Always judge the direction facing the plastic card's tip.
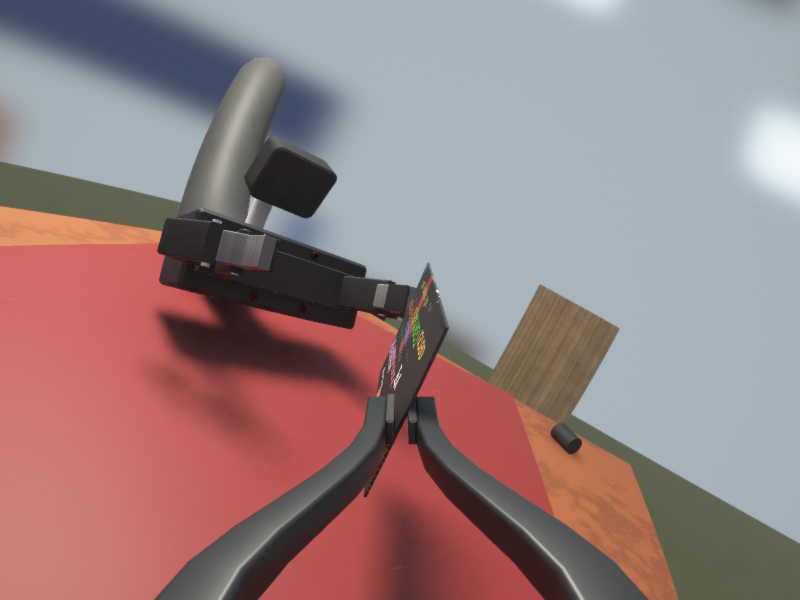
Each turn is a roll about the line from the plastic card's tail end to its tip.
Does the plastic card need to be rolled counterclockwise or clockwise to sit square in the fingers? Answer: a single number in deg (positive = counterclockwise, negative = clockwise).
-22
